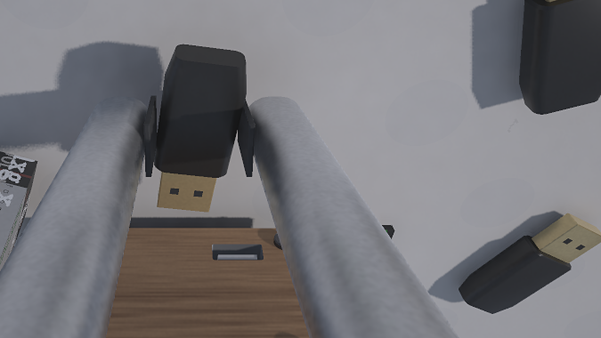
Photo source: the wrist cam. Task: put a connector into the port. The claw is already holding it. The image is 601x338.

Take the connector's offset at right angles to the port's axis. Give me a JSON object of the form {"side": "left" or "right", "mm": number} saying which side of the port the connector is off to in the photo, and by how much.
{"side": "left", "mm": 13}

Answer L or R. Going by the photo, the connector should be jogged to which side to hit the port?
R

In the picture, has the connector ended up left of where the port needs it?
Yes

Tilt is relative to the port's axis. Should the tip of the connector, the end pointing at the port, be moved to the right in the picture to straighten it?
Yes

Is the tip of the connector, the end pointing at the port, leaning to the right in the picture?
No

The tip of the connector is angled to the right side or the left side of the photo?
It is angled to the left side.
